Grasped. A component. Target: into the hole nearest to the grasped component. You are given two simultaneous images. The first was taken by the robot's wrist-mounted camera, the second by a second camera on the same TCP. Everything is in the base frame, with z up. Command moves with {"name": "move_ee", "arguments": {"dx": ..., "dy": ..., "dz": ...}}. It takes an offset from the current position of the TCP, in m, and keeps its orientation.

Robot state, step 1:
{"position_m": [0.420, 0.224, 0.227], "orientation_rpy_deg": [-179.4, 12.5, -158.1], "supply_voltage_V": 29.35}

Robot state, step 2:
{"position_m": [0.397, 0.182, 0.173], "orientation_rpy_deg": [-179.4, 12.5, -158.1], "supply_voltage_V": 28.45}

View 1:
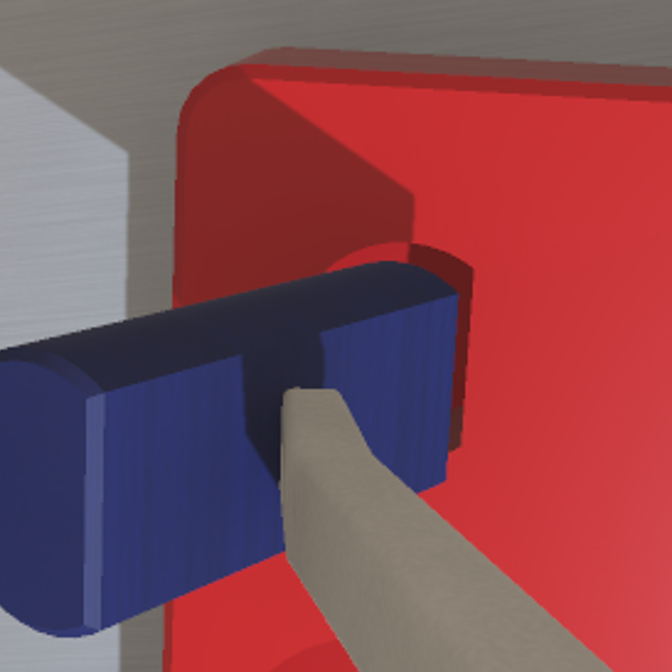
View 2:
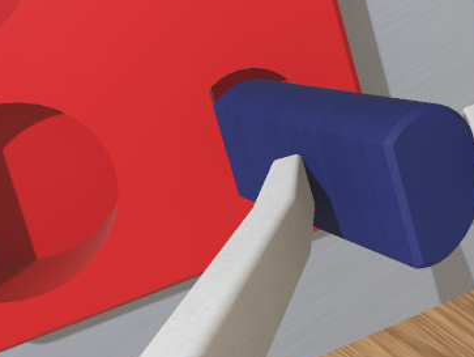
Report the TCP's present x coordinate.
0.397 m
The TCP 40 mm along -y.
{"name": "move_ee", "arguments": {"dx": 0.000, "dy": -0.040, "dz": 0.000}}
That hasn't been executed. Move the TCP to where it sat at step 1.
{"name": "move_ee", "arguments": {"dx": 0.023, "dy": 0.042, "dz": 0.054}}
